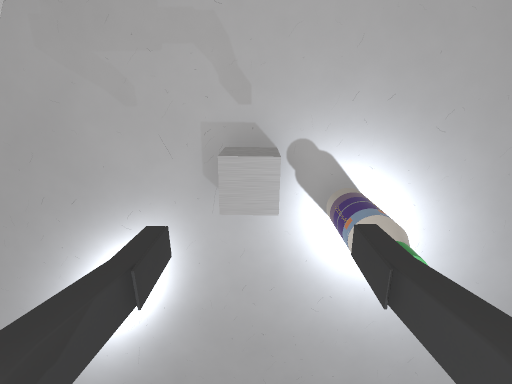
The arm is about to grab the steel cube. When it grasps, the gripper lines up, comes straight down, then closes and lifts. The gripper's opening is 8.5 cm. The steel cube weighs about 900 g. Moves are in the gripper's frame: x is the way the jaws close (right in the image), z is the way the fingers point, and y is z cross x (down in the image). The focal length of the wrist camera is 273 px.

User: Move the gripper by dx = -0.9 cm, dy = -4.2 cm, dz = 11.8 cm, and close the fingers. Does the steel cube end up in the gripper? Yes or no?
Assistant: No

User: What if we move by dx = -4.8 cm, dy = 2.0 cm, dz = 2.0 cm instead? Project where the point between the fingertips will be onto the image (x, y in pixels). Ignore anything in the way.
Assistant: (175, 256)

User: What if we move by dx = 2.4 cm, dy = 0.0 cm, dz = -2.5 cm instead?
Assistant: (324, 272)
